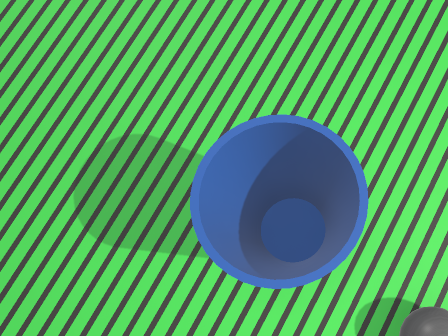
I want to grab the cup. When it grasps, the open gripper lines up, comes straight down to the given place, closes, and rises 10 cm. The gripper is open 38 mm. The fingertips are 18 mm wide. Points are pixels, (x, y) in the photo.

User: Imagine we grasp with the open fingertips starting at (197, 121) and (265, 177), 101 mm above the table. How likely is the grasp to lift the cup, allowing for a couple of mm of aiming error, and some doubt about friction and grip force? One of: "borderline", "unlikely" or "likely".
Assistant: borderline
